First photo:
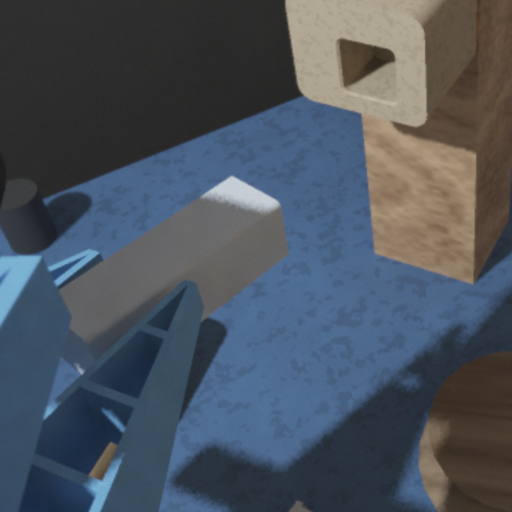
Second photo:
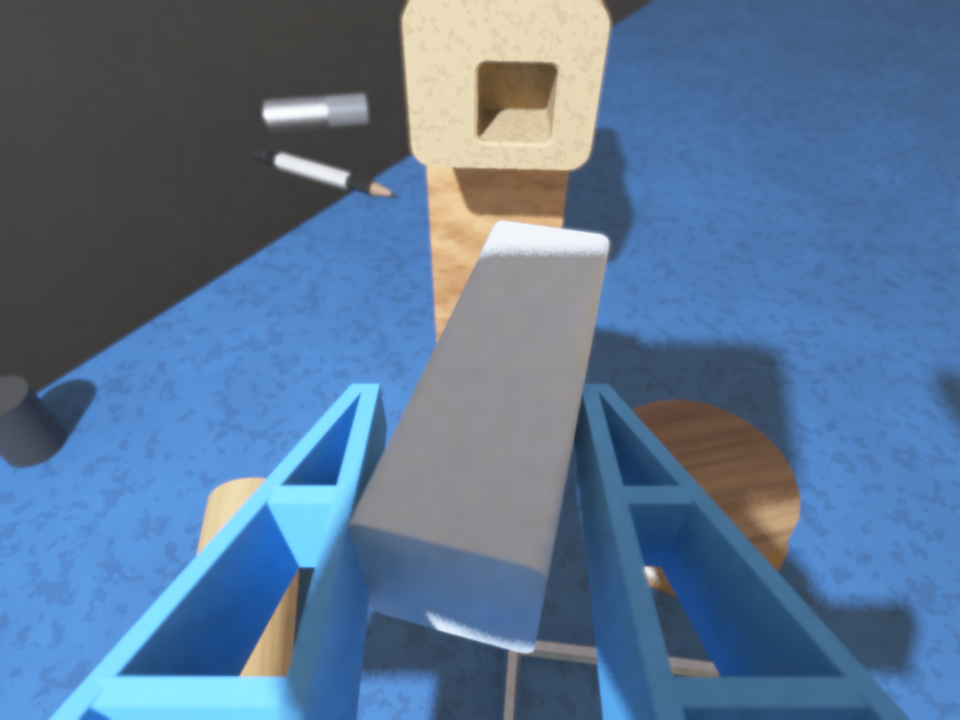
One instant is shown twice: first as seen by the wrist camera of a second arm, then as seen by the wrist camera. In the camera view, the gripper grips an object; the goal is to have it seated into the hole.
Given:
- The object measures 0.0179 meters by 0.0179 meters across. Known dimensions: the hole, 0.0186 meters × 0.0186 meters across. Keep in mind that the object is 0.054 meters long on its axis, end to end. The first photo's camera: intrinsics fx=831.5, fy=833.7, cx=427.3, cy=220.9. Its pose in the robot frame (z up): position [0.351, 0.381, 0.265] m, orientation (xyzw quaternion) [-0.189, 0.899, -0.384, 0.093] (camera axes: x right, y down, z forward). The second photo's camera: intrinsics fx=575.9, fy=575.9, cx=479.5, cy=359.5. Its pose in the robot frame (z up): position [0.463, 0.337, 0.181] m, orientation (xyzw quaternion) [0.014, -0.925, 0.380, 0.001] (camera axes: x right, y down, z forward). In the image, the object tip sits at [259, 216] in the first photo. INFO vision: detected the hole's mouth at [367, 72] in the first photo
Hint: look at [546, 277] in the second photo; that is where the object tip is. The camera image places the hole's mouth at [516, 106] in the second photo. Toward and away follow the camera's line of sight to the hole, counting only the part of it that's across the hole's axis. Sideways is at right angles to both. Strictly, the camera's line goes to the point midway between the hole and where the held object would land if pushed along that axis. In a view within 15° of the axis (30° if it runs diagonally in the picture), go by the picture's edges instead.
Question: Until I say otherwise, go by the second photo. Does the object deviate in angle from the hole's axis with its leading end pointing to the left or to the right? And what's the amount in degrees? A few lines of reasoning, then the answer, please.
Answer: Leading end at [546, 277]
50 mm back along its center line: [457, 558]
If it were straight, that would be at [573, 584]
The difference has a component of 113.5 px to the left
At about 10.1 px/mm, that's 113.5 / 10.1 = 11.2 mm
Its rear end leans asin(11.2 / 50) = 13° that way, so its leading end points to the right
Answer: right, 13°
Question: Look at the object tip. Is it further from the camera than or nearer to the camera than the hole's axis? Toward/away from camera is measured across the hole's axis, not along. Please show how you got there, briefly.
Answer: The second photo: leading end at [546, 277], hole at [516, 106]
The first photo: leading end at [259, 216], hole at [367, 72]
Let g be the gap along the axis, d the offset away from the second photo's camera, and s the offset to the right in the second photo
s ≈ 3.5 mm
In the second photo it looks 25.4 mm out along the axis: 0.37 g + 0.93 d - 0.03 s = 25.4
In the first photo it looks 44.2 mm out along the axis: 0.69 g + 0.51 d - 0.51 s = 44.2
Solving: g = 65.7 mm, d = 1.3 mm
Answer: further
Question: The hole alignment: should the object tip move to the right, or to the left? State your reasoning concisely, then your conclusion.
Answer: Leading end at [546, 277], hole at [516, 106]
Gap along the axis ≈ 65.8 mm
Pushed straight in, it lands at [531, 110]
Its miss has a component of 14.6 px to the right
Scale that way ≈ 4.19 px/mm
Offset = 14.6 / 4.19 = 3.5 mm
Answer: left
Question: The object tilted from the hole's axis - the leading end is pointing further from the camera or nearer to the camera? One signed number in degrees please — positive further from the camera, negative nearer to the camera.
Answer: 4
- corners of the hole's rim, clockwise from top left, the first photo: [337, 39], [393, 52], [396, 104], [343, 91]
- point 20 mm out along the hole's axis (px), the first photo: [335, 108]
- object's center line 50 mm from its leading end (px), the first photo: [87, 339]
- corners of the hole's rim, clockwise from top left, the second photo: [477, 63], [559, 65], [551, 144], [476, 142]
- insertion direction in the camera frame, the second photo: [0.03, -0.71, 0.70]
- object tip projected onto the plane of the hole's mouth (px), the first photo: [378, 77]
